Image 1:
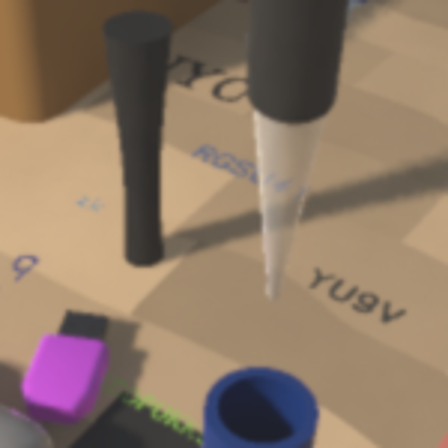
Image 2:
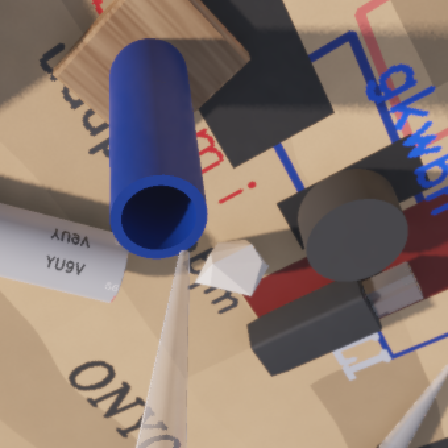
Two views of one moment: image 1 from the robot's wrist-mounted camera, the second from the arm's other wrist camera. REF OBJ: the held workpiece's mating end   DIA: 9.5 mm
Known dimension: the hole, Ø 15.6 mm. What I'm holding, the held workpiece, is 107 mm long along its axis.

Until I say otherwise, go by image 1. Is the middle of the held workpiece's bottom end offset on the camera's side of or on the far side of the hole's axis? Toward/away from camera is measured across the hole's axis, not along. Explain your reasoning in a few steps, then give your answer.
Image 1: leading end at [273, 295], hole at [261, 409]
Image 2: leading end at [184, 253], hole at [158, 218]
Let g be the gap along the axis, d the offset away from image 1's camera, and s the offset to the right in image 1
s ≈ 0.1 mm
In image 1 it looks 19.0 mm out along the axis: 0.65 g + 0.76 d = 19.0
In image 2 it looks 6.7 mm out along the axis: 0.56 g - 0.67 d + 0.48 s = 6.7
Solving: g = 20.7 mm, d = 7.3 mm
Answer: far side
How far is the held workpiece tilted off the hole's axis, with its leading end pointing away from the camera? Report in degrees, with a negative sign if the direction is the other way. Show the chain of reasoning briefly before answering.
Leading end at [273, 295]
50 mm back along its center line: [291, 91]
If it were straight, that would be at [298, 28]
The difference has a component of 51.4 px towards the camera
At about 3.76 px/mm, that's 51.4 / 3.76 = 13.7 mm
Its tail end leans asin(13.7 / 50) = 16° that way, so its leading end points away from the camera
Answer: 16
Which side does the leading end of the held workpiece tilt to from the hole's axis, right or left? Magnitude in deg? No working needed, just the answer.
0°
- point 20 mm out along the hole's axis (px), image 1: [269, 328]
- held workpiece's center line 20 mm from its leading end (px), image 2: [173, 343]
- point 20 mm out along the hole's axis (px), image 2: [163, 279]
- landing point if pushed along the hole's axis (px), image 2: [178, 191]
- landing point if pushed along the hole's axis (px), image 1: [265, 378]
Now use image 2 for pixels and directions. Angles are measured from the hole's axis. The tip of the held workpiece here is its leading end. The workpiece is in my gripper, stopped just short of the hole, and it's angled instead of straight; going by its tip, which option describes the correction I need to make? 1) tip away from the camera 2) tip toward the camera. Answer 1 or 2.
1
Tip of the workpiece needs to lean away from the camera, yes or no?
Yes
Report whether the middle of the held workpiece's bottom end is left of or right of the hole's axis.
right
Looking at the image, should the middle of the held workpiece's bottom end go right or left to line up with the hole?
left
